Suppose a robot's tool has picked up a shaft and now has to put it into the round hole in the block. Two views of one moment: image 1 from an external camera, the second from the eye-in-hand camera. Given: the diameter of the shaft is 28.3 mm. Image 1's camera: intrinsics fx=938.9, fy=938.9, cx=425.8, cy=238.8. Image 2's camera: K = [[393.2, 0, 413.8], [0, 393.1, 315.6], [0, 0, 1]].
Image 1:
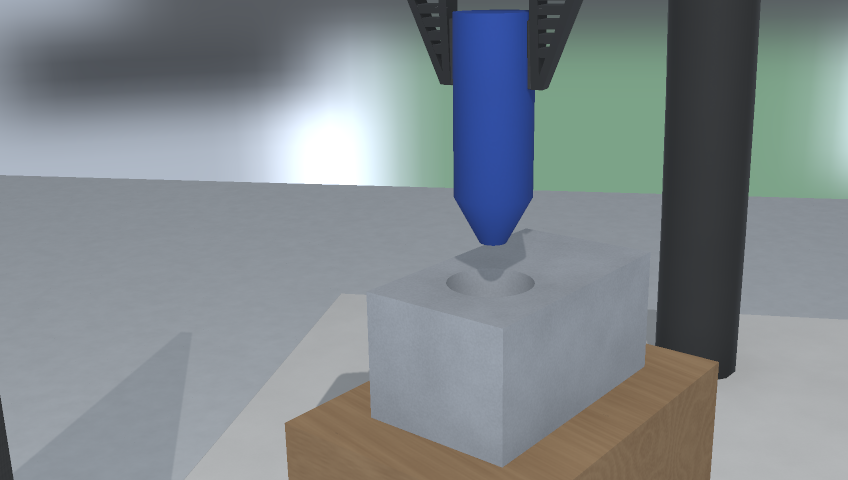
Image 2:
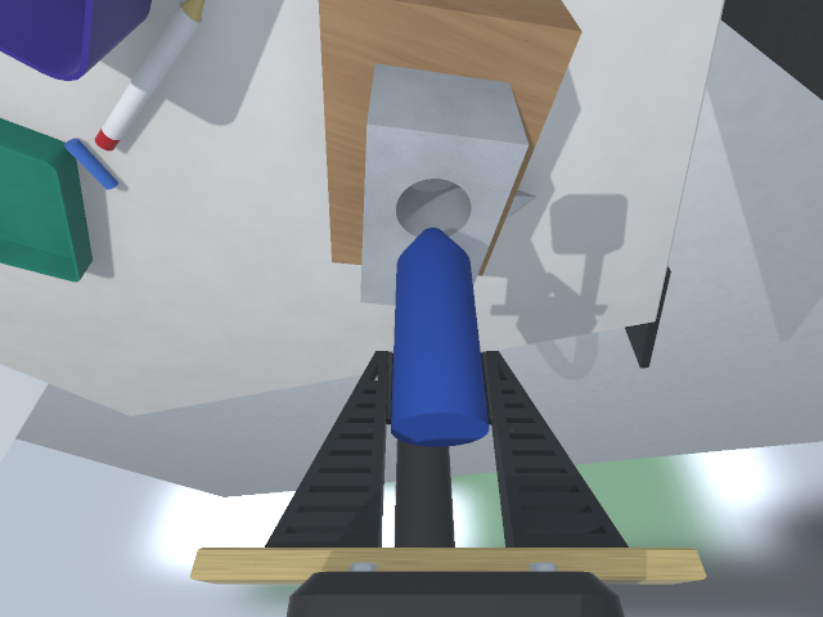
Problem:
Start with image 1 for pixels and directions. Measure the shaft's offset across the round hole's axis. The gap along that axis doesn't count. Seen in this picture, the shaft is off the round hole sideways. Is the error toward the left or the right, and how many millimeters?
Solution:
Toward the right, 1 mm

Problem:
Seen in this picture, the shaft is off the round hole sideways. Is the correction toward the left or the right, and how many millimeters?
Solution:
Toward the left, 1 mm

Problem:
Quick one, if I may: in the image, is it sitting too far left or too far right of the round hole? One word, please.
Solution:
right
